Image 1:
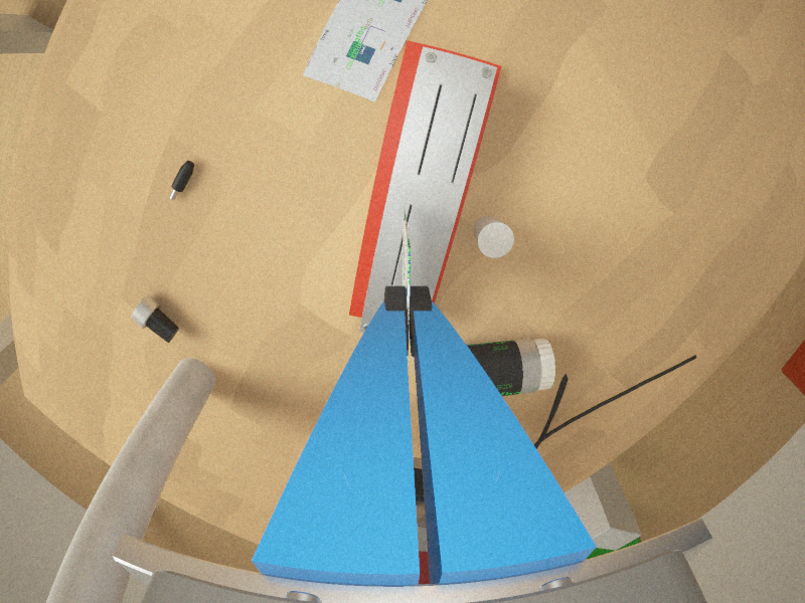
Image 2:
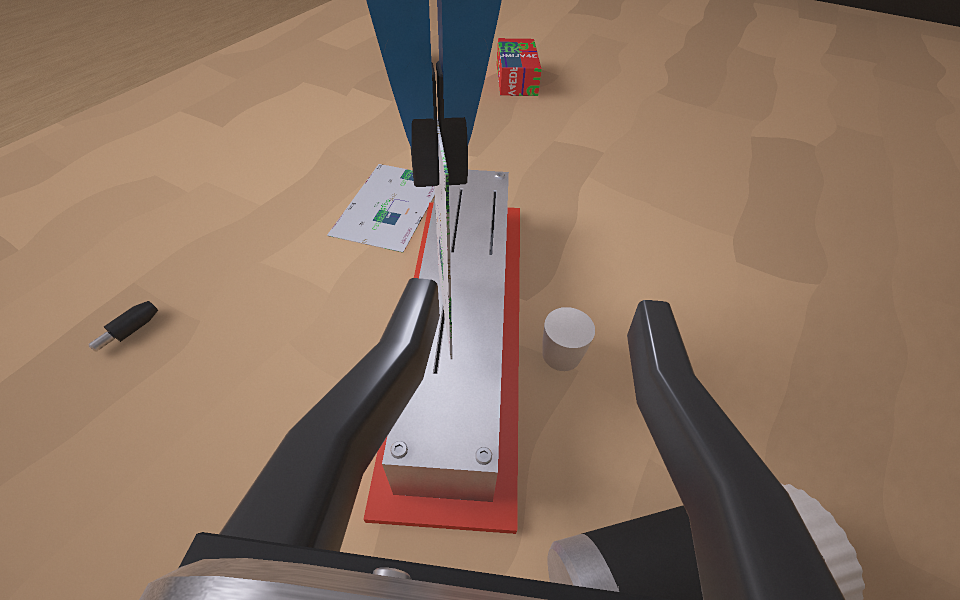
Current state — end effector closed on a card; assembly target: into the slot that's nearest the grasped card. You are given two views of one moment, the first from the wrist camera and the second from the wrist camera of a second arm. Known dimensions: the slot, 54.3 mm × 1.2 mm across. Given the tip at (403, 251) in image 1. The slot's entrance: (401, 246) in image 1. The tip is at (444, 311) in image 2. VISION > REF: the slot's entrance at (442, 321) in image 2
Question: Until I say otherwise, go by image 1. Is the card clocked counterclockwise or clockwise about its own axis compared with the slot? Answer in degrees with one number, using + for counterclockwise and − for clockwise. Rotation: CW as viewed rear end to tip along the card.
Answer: 12

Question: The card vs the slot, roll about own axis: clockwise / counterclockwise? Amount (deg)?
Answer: counterclockwise, 12°

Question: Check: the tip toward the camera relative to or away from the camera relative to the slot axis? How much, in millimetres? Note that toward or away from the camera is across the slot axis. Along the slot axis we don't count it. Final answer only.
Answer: 0 mm

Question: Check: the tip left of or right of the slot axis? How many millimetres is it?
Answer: right, 1 mm

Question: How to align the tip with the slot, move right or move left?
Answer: left

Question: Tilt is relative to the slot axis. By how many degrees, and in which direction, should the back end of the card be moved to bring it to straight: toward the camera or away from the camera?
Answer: 4°, away from the camera
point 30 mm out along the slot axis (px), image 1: (401, 265)
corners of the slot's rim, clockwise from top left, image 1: (409, 206), (411, 207), (393, 284), (391, 283)
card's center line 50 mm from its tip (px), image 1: (405, 283)
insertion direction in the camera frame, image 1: [-0.01, -0.48, 0.88]
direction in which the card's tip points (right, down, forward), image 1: [-0.02, -0.42, 0.91]
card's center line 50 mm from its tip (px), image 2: (441, 220)
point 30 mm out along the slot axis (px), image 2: (440, 278)
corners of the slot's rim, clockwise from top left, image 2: (447, 280), (449, 280), (437, 370), (434, 370)
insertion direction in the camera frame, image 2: [-0.03, 0.64, 0.77]
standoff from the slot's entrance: 8 mm
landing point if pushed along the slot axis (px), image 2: (445, 322)
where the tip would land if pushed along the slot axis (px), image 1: (403, 247)
